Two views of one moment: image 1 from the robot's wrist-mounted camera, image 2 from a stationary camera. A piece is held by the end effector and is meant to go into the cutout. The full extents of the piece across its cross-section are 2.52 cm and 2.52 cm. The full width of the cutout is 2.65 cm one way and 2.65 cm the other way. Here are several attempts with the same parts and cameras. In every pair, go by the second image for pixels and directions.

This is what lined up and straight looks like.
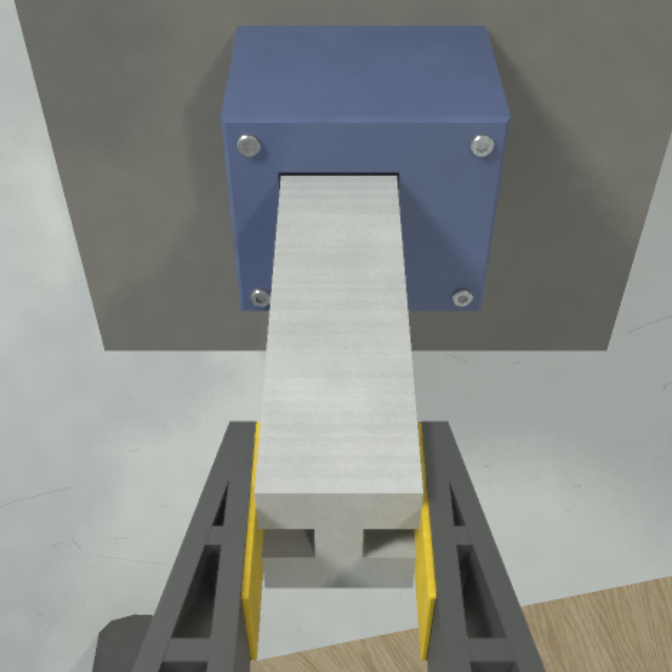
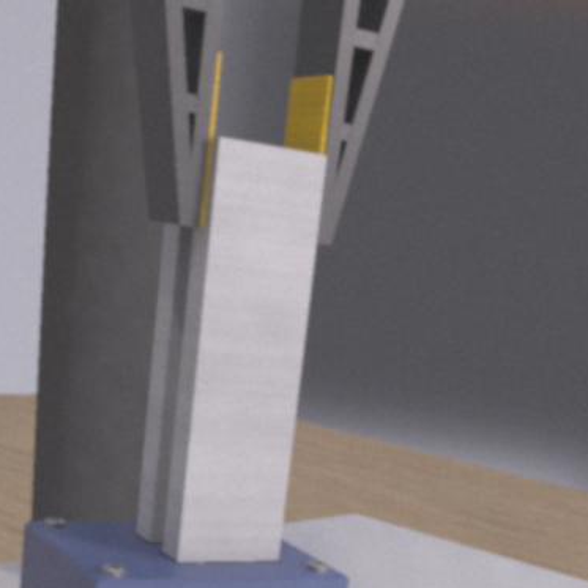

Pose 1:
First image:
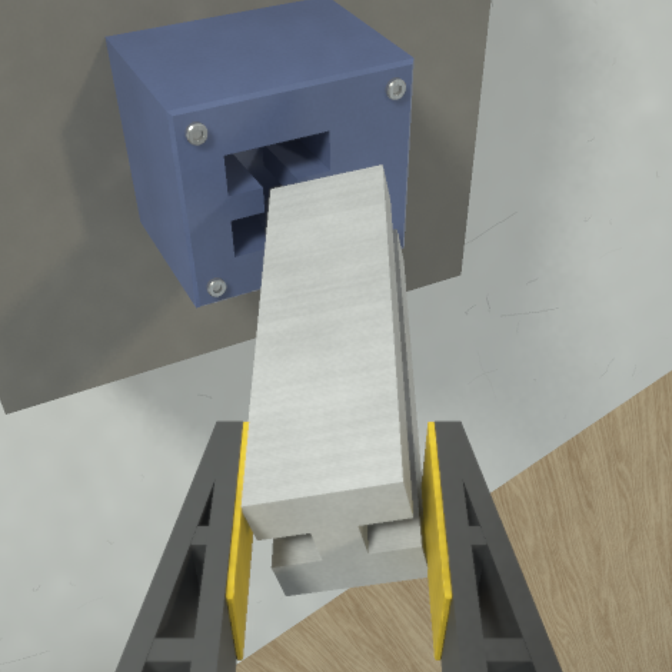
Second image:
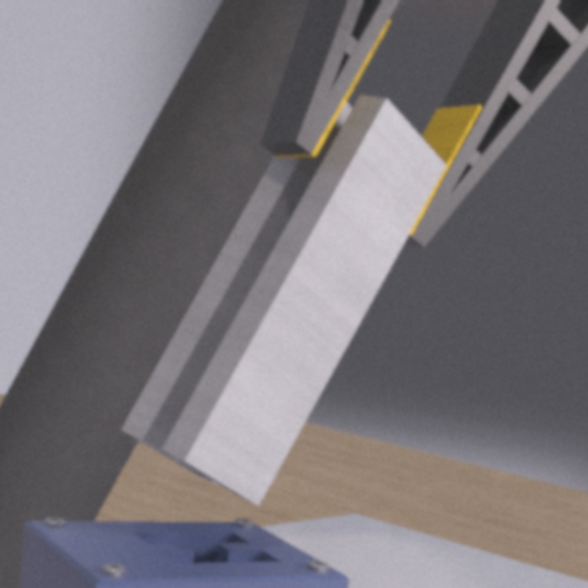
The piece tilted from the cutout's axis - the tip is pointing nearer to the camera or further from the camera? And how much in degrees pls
nearer, 13.7 degrees

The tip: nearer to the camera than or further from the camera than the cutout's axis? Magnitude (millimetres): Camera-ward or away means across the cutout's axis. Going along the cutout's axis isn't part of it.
nearer, 2.8 mm

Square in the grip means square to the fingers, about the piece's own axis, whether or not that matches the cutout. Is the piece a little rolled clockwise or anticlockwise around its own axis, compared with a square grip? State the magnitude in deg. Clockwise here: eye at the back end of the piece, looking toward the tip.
anticlockwise, 13.5 degrees

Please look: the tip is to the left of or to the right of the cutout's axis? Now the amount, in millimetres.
left, 5.6 mm

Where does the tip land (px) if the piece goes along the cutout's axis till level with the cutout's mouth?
(182, 547)

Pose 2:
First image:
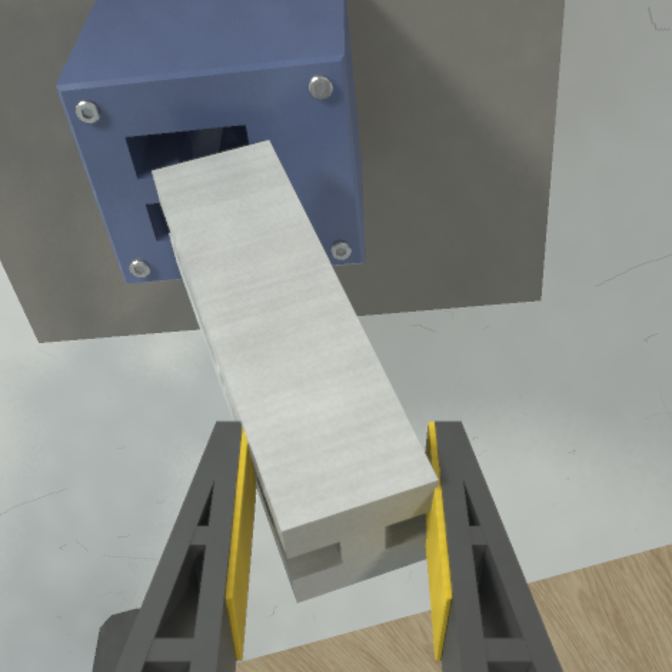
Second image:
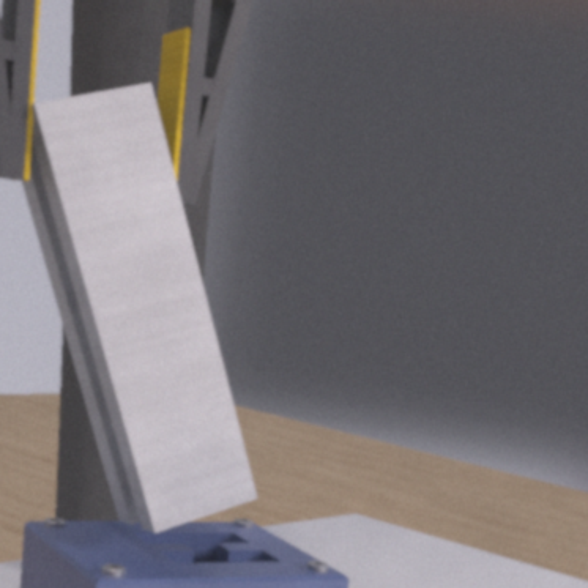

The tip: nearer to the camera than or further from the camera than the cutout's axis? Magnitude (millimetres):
nearer, 2.9 mm

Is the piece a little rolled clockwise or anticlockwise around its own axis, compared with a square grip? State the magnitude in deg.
anticlockwise, 3.2 degrees

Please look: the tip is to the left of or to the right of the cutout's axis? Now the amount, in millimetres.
left, 5.3 mm

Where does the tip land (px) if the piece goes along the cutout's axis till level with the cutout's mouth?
(183, 547)

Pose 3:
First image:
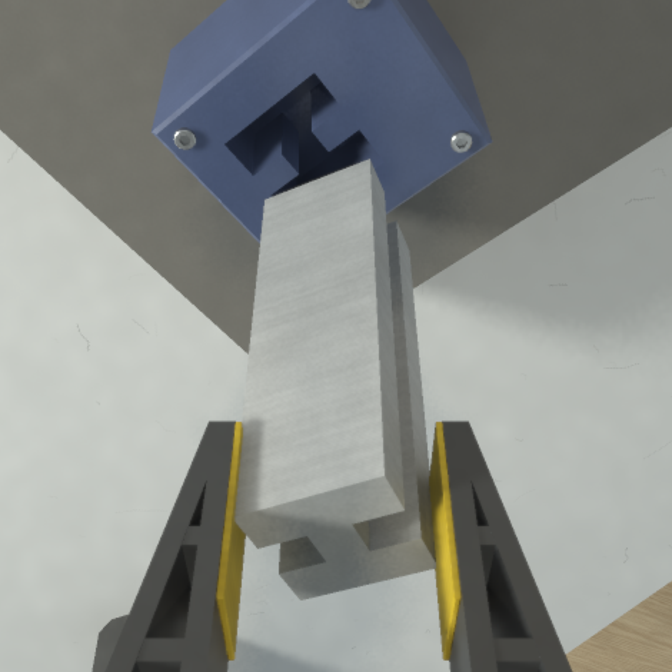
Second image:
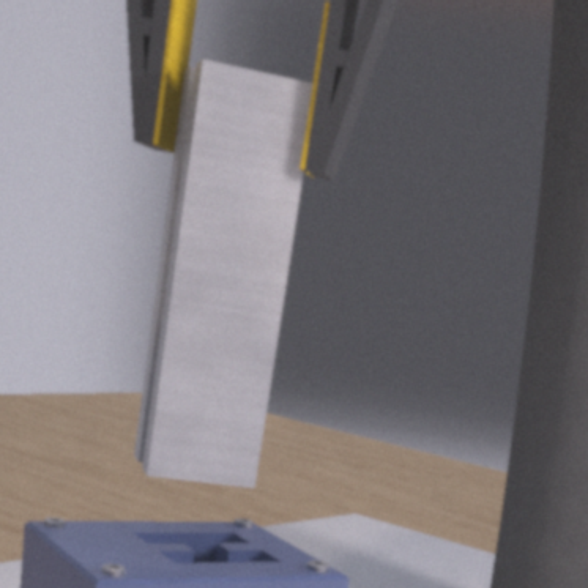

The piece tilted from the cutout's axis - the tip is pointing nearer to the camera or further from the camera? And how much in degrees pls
nearer, 0.9 degrees

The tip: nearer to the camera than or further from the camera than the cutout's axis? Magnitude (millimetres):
further, 11.1 mm

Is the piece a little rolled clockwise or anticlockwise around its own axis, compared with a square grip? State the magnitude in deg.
anticlockwise, 23.0 degrees

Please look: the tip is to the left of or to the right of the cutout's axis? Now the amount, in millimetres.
left, 5.0 mm

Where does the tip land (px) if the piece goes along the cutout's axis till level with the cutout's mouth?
(186, 533)
